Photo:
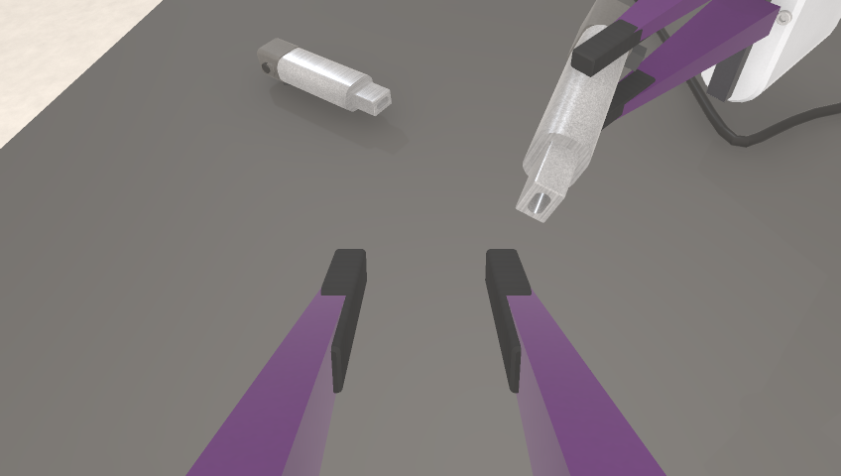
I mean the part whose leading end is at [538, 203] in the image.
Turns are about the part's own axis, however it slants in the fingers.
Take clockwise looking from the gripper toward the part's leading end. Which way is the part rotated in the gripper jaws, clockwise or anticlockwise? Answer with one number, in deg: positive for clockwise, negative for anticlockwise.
-20
